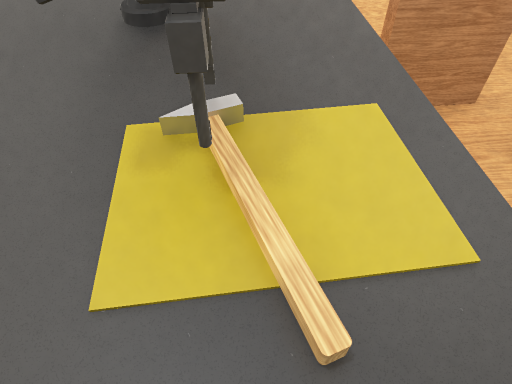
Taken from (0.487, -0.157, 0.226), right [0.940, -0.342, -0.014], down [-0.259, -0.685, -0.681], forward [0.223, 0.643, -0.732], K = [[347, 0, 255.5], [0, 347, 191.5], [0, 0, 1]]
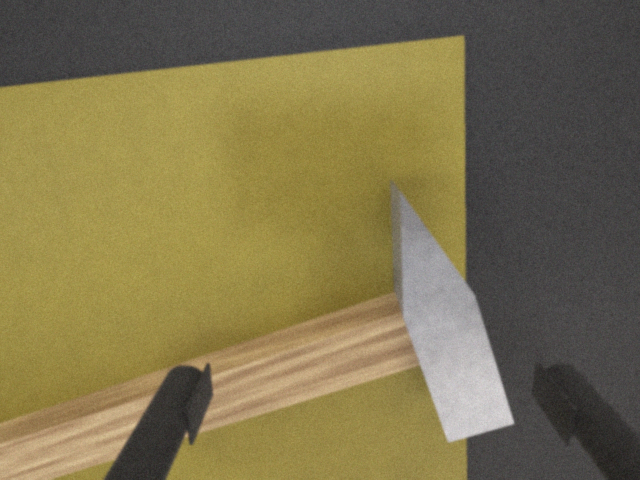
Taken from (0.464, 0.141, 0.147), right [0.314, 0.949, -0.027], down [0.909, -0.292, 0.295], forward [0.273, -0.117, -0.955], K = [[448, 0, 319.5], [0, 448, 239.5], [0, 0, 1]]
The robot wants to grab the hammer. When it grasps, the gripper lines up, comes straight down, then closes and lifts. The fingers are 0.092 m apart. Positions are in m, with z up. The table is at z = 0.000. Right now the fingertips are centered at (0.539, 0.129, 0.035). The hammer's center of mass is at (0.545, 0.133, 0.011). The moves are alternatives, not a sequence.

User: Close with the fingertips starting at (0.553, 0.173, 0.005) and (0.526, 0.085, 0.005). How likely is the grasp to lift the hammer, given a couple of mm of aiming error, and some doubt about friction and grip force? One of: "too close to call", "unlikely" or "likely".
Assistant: likely

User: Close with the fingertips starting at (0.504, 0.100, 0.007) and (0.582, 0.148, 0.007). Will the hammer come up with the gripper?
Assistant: No.

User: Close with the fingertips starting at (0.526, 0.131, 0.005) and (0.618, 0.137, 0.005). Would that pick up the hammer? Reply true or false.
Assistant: true
